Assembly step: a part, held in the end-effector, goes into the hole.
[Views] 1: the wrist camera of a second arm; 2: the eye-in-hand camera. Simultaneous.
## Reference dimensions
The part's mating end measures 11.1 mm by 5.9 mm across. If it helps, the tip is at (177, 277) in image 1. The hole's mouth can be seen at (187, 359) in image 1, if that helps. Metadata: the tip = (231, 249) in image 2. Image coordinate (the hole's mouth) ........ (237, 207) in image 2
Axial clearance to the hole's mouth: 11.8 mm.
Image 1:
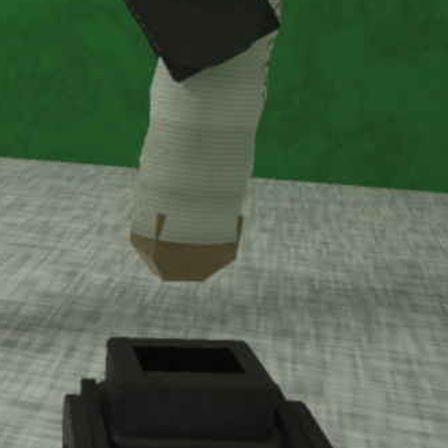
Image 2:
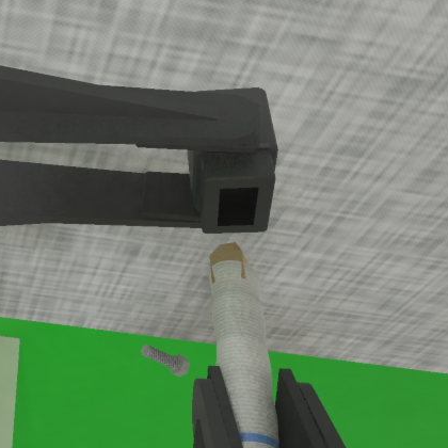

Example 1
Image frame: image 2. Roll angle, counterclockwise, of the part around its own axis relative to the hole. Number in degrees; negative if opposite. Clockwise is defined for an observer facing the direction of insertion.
18

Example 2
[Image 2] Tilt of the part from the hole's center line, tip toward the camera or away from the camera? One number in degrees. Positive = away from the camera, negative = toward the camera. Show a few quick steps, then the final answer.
If it were straight, the part would be seen about 57° from end-on
It's seen about 62° from end-on
Its tail end leans 62 - 57 = 5° away from the camera, so its tip points toward the camera
Answer: -5

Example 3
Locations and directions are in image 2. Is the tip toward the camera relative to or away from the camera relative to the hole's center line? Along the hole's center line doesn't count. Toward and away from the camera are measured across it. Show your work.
Image 2: tip at (231, 249), hole at (237, 207)
Image 1: tip at (177, 277), hole at (187, 359)
Let g be the gap along the axis, d the offset away from image 2's camera, and s the offset to the right in image 2
s ≈ -2.2 mm
In image 2 it looks 7.8 mm out along the axis: 0.8 g + 0.6 d + 0.01 s = 7.8
In image 1 it looks -1.8 mm across the axis (right is positive): 0.93 d - 0.37 s = -1.8
Solving: g = 11.9 mm, d = -2.8 mm
Answer: toward

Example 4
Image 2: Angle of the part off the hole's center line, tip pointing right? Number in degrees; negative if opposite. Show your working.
Tip at (231, 249)
30 mm back along its center line: (248, 411)
If it were straight, that would be at (252, 405)
The difference has a component of 5.3 px left
At about 6.36 px/mm, that's 5.3 / 6.36 = 0.8 mm
Its tail end leans asin(0.8 / 30) = 2° that way, so its tip points right
Answer: 2

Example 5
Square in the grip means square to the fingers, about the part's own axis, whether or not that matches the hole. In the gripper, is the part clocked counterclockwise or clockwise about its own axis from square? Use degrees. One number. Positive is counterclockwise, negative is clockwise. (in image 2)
24
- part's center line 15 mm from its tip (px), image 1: (197, 157)
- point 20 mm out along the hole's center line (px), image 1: (197, 206)
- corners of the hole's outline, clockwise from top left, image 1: (132, 345), (229, 348), (246, 374), (142, 371)
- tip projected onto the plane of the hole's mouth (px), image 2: (224, 200)
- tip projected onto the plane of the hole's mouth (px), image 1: (171, 368)
